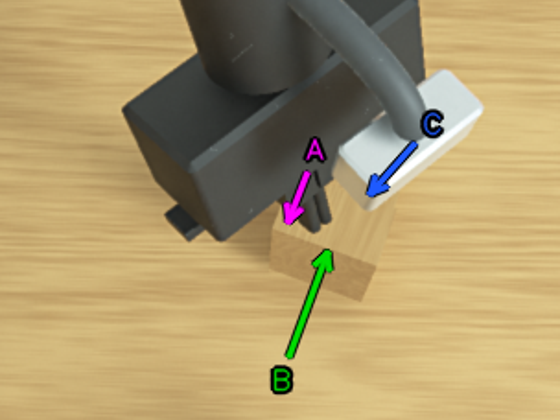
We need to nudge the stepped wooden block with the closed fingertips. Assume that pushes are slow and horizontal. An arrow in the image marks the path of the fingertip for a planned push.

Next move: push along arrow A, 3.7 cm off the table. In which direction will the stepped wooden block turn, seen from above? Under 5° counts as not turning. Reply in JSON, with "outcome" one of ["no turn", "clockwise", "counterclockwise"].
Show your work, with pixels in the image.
The push goes from [307, 173] to [288, 221].
In the image, it goes mostly down.
The center of mass is at [334, 228]. Projected to the push's height, it's at [335, 223].
The push's line passes left of the center of mass.
Pushing down, left of the center of mass, turns it counterclockwise.
Answer: {"outcome": "counterclockwise"}
